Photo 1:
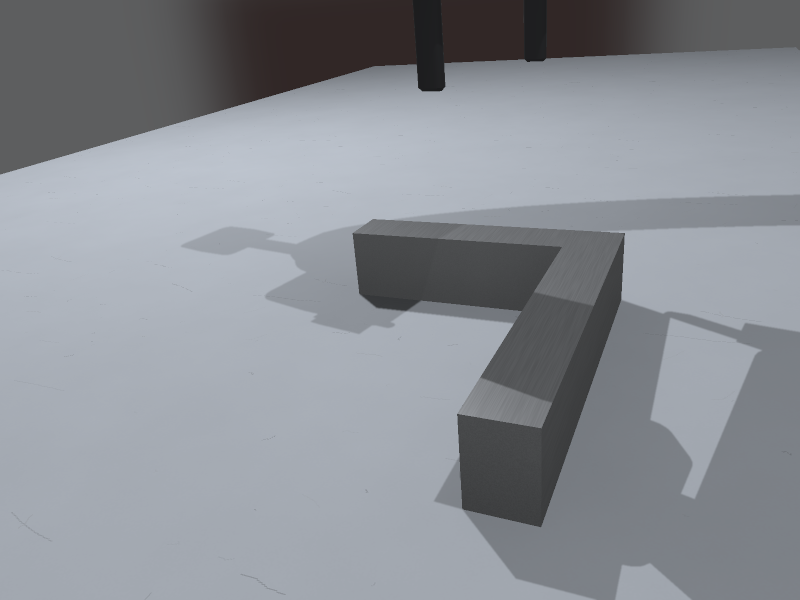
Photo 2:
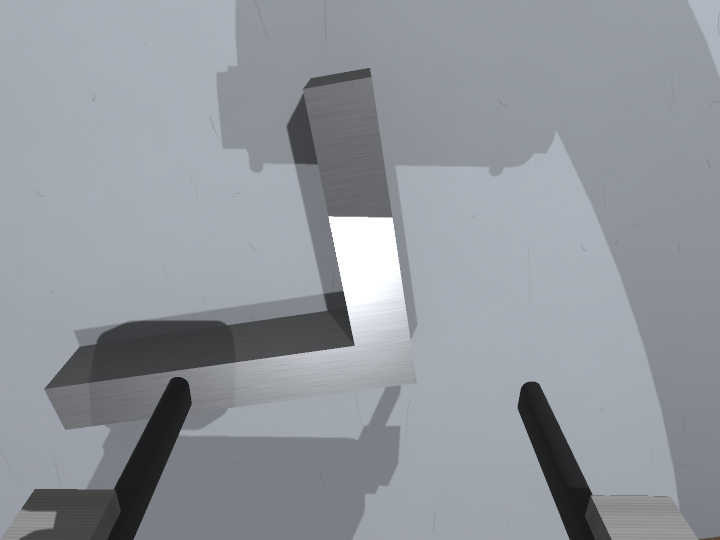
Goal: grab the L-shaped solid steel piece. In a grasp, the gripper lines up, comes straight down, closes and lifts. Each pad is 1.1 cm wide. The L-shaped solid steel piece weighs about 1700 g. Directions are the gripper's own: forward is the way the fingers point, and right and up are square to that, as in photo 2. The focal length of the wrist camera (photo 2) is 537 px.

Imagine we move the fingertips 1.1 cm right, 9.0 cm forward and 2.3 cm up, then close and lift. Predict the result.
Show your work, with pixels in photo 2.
Open fingertips: (274, 205) and (493, 208)
Their height above the table: 1.8 cm
Way in: clear.
The fingers overlap it by 1.6 cm from their tips.
Width at the pads: 2.4 cm
Once gripped, the pads press on it about 5° from head-on.
Weight: about 1700 g
Center of mass: (282, 309), 6.0 cm horizontally from the middle of where it's gripped
That's more twist than the pads can resist.
Answer: It swings in the fingers, since they grip too far from its center of mass.

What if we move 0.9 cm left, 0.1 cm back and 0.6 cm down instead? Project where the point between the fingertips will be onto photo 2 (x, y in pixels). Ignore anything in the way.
(320, 410)

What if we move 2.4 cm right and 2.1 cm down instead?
(437, 451)
